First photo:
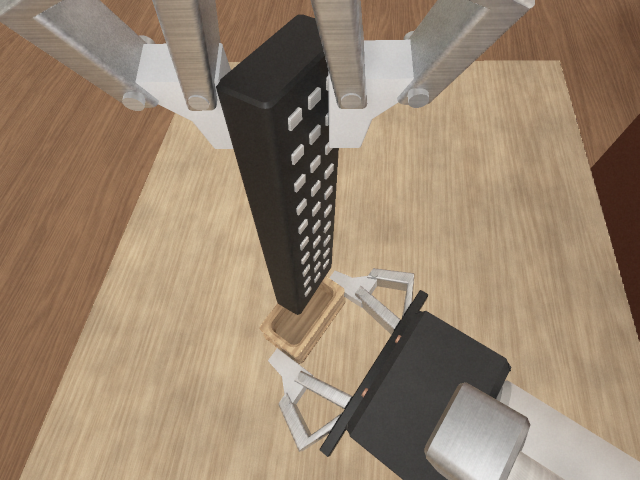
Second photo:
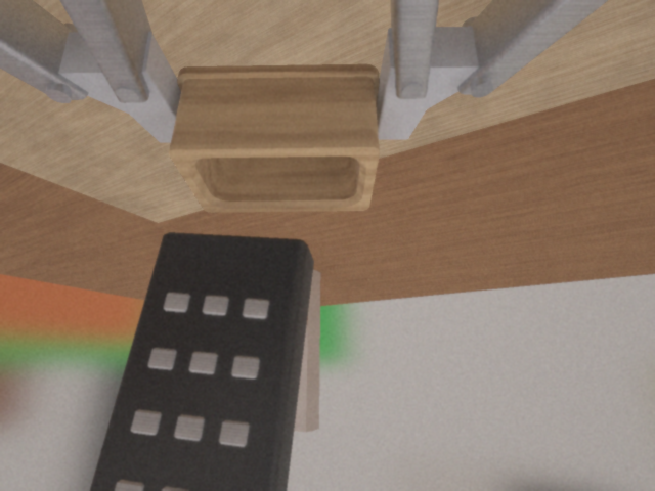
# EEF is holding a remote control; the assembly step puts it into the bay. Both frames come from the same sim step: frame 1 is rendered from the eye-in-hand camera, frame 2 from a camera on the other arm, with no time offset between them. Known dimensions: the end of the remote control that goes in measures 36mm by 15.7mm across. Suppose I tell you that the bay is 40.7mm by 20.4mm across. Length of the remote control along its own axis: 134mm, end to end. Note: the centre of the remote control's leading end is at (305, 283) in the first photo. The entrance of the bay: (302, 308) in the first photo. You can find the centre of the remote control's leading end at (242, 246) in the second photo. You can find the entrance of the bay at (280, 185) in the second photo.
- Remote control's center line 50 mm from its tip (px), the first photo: (300, 237)
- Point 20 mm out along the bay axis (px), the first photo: (300, 299)
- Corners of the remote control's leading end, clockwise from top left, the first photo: (310, 254), (330, 265), (298, 314), (277, 302)
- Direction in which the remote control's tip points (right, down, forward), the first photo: [0.00, 0.51, 0.86]
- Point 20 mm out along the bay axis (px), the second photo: (277, 256)
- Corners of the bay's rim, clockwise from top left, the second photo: (188, 162), (361, 159), (356, 204), (214, 206)
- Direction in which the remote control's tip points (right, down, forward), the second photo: [0.10, -0.93, 0.37]
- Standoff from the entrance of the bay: 15.4 mm
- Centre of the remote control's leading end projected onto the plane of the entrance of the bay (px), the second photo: (247, 194)
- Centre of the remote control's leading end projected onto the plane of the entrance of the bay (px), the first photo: (306, 291)
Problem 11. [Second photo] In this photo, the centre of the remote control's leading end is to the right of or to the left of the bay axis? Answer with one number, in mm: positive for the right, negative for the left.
-8.6
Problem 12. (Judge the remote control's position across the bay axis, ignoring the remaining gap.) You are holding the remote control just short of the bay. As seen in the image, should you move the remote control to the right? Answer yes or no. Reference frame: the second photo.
Yes
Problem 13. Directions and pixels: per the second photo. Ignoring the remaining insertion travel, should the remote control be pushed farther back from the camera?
No.
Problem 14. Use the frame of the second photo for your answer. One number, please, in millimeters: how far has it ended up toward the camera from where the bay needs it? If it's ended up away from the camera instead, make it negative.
-6.3 mm
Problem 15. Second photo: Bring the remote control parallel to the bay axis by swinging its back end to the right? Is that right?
Yes
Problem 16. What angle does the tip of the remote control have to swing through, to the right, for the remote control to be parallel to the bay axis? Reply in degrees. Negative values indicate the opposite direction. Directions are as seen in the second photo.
-6
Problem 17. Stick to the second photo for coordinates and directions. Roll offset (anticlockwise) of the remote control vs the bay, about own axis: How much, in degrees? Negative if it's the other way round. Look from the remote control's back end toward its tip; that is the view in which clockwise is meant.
5
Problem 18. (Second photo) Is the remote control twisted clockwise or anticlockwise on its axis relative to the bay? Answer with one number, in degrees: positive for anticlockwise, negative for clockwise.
5
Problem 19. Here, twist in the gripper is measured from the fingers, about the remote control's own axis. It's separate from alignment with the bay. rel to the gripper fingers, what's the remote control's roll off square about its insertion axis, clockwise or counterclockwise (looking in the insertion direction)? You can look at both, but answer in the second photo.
clockwise
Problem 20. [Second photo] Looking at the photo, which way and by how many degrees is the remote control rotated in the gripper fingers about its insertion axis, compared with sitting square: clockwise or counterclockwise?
clockwise, 30°
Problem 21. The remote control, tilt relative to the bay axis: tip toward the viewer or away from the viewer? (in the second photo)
Toward
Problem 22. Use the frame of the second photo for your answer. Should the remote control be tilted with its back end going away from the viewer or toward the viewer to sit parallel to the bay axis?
Toward
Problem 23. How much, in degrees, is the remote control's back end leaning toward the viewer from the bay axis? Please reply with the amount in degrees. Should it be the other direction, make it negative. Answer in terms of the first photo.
-6
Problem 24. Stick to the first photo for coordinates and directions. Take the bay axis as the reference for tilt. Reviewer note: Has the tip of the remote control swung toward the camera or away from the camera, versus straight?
The tip has swung 6° toward the camera.
